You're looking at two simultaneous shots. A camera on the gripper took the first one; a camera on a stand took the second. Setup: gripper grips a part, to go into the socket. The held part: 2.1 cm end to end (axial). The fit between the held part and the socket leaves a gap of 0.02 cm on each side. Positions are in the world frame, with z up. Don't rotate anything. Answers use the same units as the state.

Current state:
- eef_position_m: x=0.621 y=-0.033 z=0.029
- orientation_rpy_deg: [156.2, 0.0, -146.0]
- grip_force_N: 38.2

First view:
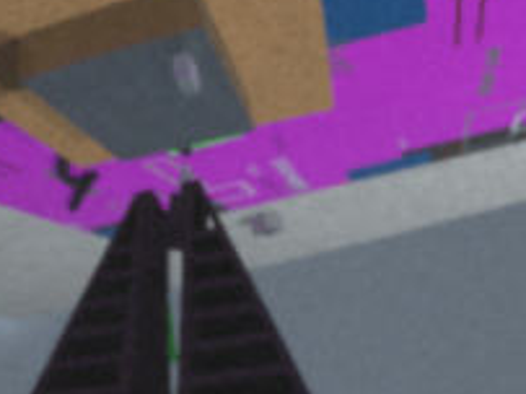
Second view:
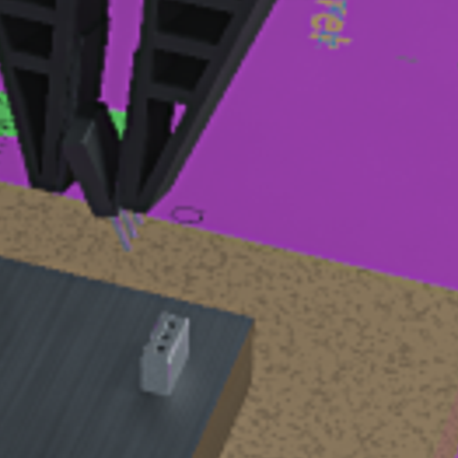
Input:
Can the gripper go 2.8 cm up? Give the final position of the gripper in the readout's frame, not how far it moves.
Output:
x=0.621 y=-0.033 z=0.057

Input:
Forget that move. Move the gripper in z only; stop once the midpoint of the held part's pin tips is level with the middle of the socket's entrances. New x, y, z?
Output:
x=0.621 y=-0.033 z=0.009
